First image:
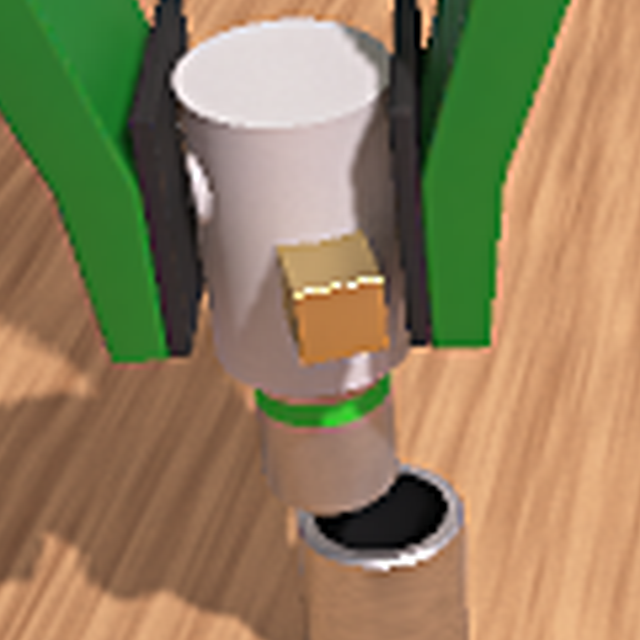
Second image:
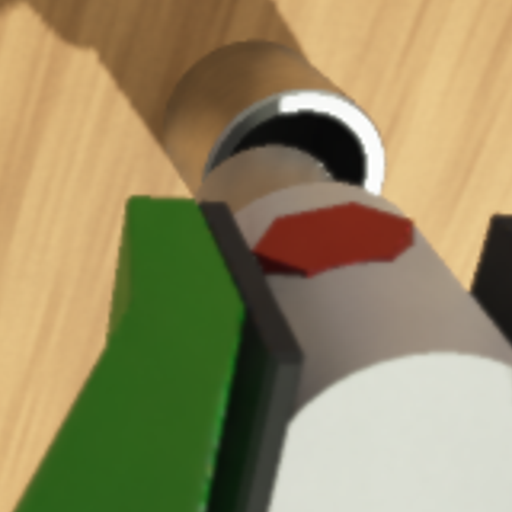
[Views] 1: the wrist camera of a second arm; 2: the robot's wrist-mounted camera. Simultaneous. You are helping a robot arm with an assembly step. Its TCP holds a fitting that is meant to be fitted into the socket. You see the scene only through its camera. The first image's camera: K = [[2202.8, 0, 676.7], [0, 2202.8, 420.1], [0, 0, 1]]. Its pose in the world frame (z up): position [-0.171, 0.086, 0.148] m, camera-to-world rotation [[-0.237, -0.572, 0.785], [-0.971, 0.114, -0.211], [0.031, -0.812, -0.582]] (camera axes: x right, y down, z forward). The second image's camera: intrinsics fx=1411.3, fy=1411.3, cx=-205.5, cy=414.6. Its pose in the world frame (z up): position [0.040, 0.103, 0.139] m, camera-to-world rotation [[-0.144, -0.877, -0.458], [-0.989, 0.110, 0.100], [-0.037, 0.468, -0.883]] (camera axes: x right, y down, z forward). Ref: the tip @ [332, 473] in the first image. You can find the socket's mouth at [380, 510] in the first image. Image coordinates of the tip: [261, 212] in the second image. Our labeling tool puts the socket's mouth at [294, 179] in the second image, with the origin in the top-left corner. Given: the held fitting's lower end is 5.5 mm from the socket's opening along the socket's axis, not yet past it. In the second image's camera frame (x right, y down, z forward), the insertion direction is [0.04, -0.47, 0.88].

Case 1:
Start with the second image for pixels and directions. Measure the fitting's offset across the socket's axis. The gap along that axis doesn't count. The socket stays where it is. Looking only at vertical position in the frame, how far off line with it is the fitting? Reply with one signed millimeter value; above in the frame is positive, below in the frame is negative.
-1.1 mm
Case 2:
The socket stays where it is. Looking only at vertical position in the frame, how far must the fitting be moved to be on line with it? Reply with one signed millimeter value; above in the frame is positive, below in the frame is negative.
+1.1 mm
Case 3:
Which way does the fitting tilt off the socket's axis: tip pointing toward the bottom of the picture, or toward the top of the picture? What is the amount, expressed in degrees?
3° up
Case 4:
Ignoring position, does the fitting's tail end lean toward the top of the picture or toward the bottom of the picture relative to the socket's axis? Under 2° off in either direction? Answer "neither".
Down
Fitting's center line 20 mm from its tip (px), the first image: [311, 296]
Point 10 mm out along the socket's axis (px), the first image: [375, 424]
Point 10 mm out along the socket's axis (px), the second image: [328, 219]
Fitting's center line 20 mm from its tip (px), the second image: [320, 317]
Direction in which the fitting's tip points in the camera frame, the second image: [0.07, -0.51, 0.86]
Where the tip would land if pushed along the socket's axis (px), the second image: [245, 191]
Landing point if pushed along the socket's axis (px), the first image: [336, 519]
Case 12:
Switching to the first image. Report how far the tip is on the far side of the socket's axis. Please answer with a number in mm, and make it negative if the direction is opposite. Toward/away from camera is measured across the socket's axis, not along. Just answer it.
-0.9
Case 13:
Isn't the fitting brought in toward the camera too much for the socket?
Yes
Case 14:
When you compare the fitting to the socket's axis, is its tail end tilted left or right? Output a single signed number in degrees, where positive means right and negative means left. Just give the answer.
-2
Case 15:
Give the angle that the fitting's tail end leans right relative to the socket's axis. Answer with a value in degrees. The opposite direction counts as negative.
-2
